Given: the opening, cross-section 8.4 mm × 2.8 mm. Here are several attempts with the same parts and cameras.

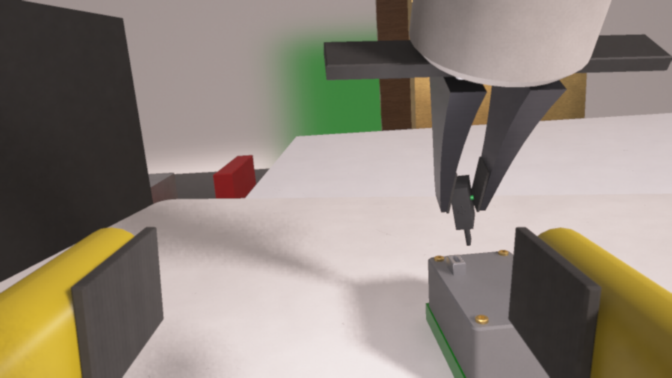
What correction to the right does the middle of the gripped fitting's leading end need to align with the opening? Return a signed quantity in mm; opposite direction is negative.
-6.2
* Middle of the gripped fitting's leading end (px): (469, 242)
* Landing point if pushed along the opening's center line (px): (469, 260)

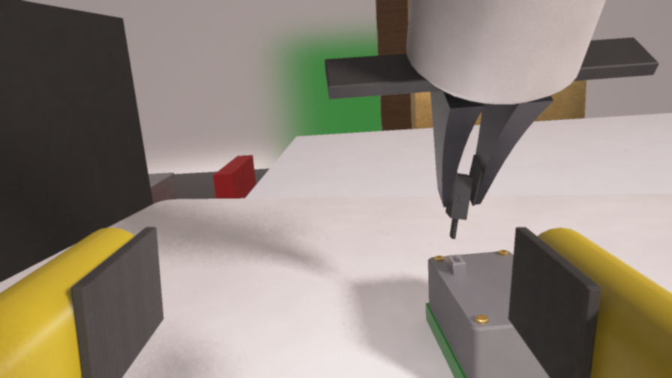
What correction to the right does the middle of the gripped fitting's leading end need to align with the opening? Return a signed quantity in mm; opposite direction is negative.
1.7
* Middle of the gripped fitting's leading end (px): (452, 237)
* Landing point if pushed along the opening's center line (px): (452, 253)

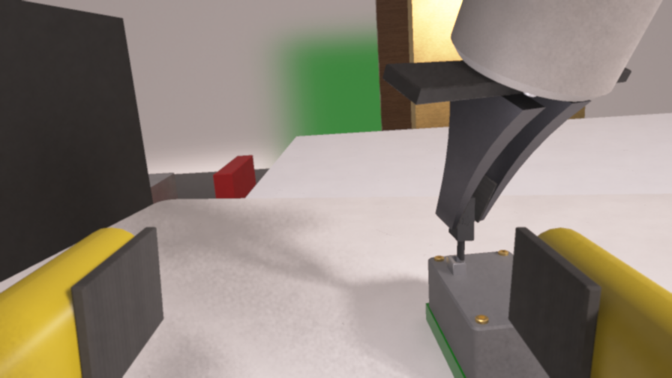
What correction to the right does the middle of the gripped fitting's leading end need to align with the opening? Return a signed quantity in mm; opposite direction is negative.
-2.2
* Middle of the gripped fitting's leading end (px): (460, 258)
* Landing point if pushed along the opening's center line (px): (460, 259)
